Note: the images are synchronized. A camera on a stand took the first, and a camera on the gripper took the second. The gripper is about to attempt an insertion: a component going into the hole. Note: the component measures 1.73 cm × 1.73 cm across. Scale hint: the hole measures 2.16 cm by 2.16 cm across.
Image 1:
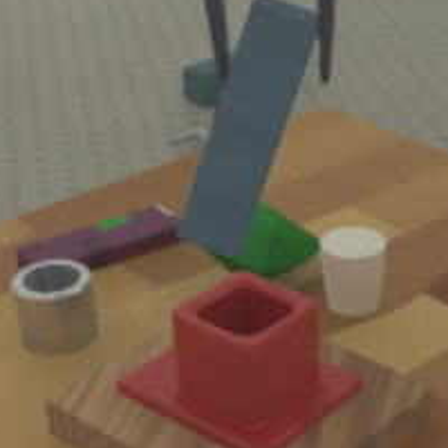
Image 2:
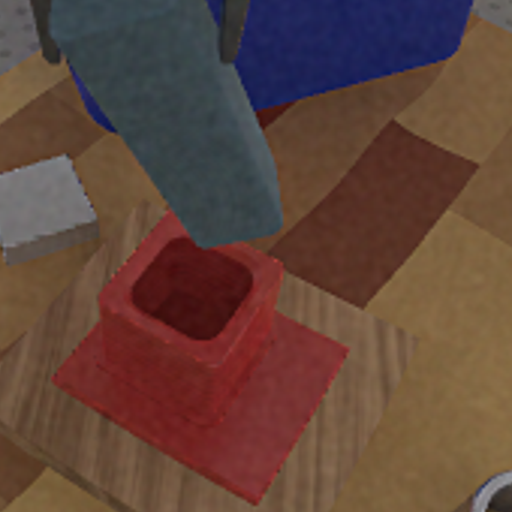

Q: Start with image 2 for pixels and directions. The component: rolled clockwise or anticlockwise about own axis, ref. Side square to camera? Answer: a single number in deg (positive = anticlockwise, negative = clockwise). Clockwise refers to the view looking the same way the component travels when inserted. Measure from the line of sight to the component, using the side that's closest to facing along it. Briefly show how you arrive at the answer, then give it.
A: Across its tip, its midline runs from [195, 211] to [276, 194]
Square to the camera, that would run from [198, 222] to [272, 182]
So it's rolled about 19° clockwise
Answer: -19

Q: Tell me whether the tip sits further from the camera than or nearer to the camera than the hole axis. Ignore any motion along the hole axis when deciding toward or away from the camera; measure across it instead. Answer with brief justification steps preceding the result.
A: Image 2: tip at [235, 202], hole at [192, 282]
Image 1: tip at [211, 238], hole at [245, 306]
Let g be the gap along the axis, d the offset away from image 2's camera, and s the offset to the right in image 2
s ≈ 6.9 mm
In image 2 it looks 15.6 mm out along the axis: 0.54 g + 0.84 d - 0.03 s = 15.6
In image 1 it looks 18.3 mm out along the axis: 0.85 g - 0.5 d + 0.16 s = 18.3
Solving: g = 22.7 mm, d = 4.2 mm
Answer: Further

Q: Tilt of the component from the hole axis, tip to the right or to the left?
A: Right

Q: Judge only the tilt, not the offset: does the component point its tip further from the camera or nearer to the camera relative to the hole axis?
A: Further

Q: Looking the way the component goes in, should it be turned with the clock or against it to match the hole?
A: With it

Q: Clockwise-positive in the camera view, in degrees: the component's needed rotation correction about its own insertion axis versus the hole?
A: 34°
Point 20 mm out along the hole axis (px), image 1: [241, 242]
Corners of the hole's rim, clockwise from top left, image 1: [188, 309], [242, 278], [300, 302], [247, 336]
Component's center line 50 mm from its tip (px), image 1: [271, 60]
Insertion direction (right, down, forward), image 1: [0.00, 0.86, 0.51]
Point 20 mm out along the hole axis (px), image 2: [196, 225]
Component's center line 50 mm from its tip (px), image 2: [146, 39]
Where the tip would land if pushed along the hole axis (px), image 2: [227, 268]
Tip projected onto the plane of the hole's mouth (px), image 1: [216, 311]

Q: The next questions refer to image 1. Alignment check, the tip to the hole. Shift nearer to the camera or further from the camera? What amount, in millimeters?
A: Further, 1.8 mm

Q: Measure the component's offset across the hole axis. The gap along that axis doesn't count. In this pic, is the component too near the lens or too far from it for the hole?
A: Too near
